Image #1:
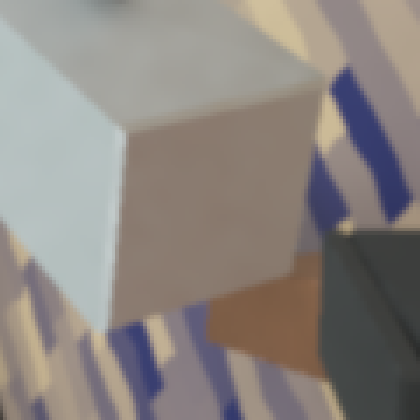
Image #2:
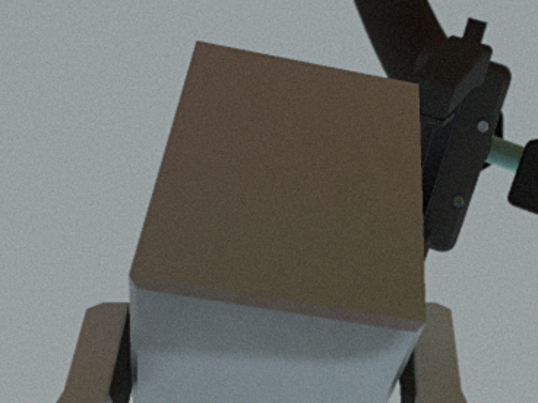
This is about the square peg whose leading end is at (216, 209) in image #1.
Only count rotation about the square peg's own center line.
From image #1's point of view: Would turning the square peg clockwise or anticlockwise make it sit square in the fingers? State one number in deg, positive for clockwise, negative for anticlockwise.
11
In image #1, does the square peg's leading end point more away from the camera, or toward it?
toward
